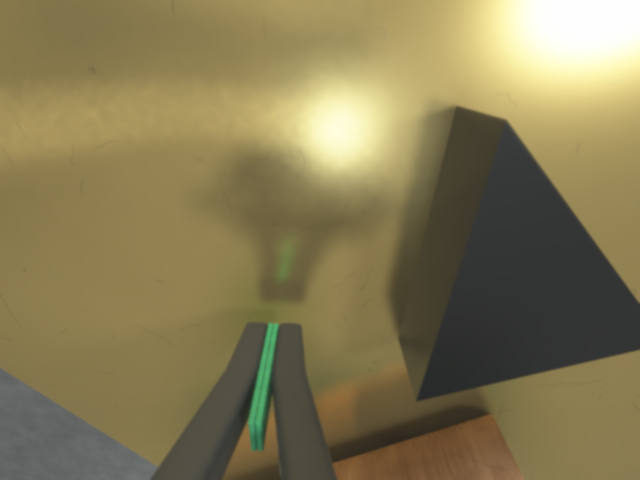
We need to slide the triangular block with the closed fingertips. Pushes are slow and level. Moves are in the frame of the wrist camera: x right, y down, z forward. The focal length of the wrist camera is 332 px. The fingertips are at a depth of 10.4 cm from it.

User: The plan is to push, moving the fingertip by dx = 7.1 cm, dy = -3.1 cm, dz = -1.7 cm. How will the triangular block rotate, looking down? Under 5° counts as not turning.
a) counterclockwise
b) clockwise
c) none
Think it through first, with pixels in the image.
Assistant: The push goes from (274, 335) to (535, 234).
In the image, it goes mostly right.
The center of mass is at (502, 280).
The push's line passes above the center of mass.
Pushing right, above the center of mass, turns it clockwise.
Answer: b

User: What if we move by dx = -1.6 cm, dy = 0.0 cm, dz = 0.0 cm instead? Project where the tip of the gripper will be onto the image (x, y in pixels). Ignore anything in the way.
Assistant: (223, 335)
